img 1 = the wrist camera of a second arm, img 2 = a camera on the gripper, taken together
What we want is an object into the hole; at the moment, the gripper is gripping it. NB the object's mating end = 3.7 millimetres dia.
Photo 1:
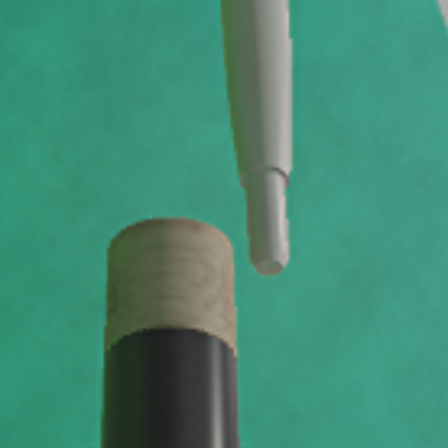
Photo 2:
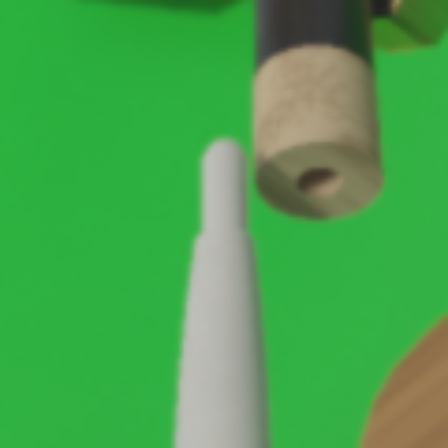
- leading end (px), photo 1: x=269, y=268
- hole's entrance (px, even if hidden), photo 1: x=169, y=253
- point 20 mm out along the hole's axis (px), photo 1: x=169, y=80
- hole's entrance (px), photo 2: x=319, y=181
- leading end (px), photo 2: x=226, y=148
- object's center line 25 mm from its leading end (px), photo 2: x=223, y=420
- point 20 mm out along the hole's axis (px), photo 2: x=327, y=391
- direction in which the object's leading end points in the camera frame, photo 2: [0.00, -0.70, 0.72]
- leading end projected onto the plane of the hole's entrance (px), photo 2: x=226, y=147
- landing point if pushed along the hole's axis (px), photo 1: x=269, y=269

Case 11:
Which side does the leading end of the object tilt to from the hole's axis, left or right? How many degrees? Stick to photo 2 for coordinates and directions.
0°

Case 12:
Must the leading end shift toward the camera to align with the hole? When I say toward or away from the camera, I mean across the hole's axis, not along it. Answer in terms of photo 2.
no

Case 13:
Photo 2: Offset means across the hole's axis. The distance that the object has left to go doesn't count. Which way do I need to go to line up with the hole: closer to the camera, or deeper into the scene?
Deeper into the scene.

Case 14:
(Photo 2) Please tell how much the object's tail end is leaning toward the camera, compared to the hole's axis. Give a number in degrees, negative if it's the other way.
0

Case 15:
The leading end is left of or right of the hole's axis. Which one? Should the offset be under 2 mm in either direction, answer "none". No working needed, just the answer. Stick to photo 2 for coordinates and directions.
left

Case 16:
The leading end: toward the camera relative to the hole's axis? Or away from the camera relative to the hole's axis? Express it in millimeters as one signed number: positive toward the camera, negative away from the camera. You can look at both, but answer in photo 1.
-3

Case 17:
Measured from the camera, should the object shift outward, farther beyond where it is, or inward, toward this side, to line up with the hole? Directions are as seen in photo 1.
Inward
